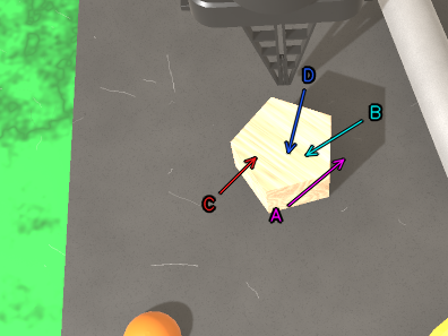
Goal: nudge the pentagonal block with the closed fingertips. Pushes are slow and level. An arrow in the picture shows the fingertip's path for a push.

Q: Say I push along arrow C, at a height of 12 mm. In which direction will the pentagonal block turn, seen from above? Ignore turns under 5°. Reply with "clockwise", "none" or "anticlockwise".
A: clockwise
